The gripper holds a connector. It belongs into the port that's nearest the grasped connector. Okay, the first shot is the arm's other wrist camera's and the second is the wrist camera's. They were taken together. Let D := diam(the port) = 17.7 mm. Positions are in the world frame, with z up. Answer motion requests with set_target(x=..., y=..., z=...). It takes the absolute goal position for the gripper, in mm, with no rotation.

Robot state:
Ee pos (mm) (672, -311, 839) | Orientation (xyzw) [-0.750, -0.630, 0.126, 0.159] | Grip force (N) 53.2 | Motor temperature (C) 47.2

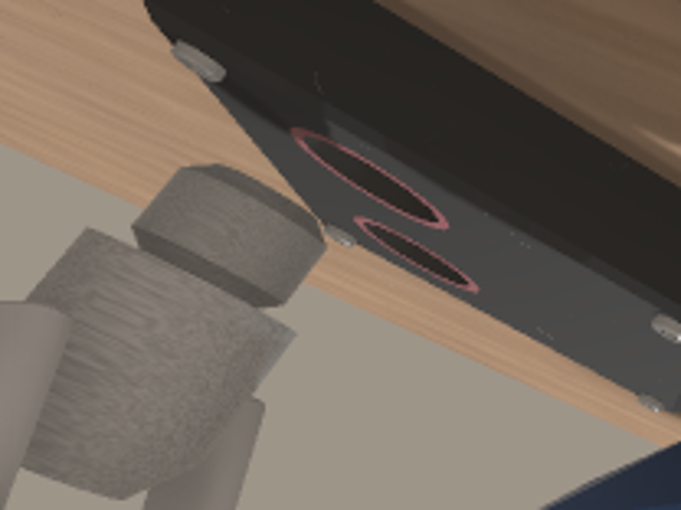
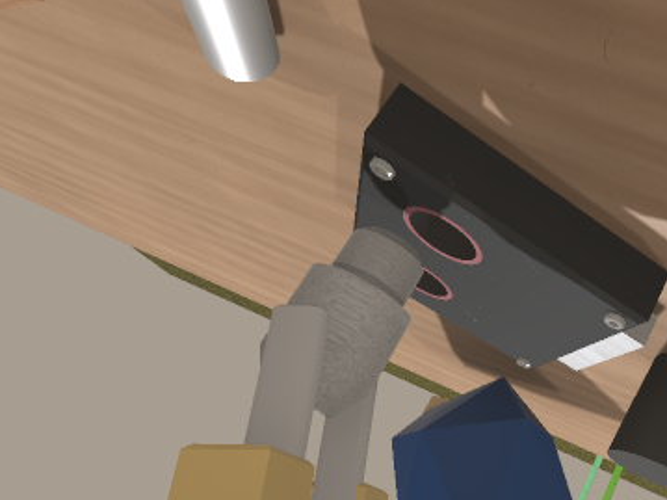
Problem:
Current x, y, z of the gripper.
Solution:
(672, -311, 839)

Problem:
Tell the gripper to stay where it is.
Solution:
set_target(x=672, y=-311, z=839)

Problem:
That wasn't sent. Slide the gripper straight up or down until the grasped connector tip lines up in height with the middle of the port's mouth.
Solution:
set_target(x=672, y=-311, z=831)
